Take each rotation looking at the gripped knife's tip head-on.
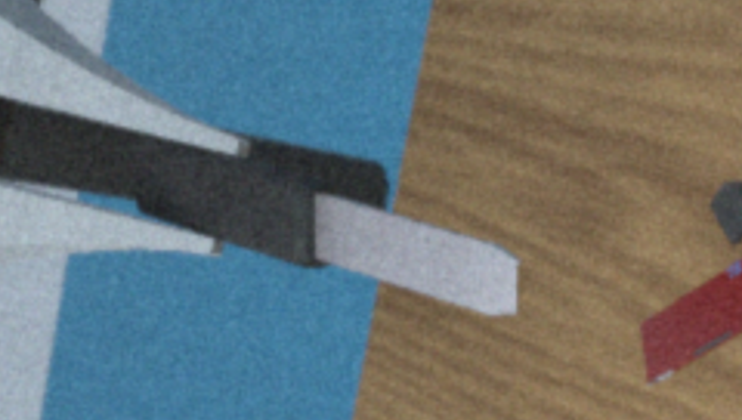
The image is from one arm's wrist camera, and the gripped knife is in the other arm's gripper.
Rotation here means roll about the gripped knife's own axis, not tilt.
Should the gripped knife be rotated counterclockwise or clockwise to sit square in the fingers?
Clockwise
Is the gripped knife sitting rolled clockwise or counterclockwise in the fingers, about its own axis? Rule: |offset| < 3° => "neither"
Counterclockwise
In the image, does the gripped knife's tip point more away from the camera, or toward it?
Toward
